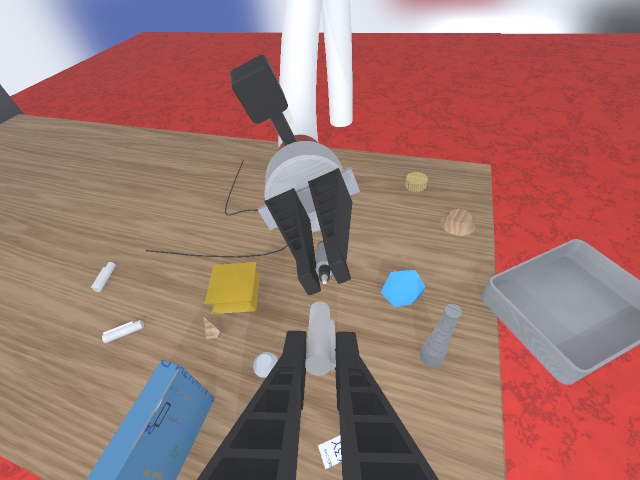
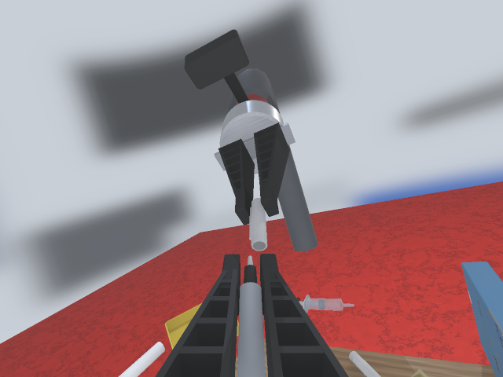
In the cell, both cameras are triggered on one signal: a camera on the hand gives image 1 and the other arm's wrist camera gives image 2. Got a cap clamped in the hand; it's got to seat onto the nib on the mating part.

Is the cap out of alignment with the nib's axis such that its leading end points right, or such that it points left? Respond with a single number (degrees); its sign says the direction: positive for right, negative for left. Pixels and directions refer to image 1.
0
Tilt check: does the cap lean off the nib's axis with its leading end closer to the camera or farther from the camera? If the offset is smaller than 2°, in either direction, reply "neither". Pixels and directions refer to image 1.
neither
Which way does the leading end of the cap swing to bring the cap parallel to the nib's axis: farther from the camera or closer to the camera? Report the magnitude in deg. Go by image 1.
Farther, 1°
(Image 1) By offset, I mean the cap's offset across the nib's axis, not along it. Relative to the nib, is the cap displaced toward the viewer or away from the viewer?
Away from the viewer
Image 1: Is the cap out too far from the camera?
Yes
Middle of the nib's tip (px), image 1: (324, 282)
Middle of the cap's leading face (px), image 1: (320, 309)
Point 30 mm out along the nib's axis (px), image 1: (324, 307)
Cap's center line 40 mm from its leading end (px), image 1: (318, 357)
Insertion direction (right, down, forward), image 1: [0.03, -0.28, 0.96]
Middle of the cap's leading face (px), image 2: (259, 245)
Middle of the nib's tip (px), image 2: (250, 256)
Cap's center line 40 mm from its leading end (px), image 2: (258, 206)
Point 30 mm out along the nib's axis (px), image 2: (249, 221)
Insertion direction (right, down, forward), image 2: [0.00, 0.61, -0.80]
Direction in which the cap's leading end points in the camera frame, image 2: [-0.02, 0.59, -0.81]
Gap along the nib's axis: 14.9 mm
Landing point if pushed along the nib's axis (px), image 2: (260, 264)
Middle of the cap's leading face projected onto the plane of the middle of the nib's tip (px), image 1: (320, 297)
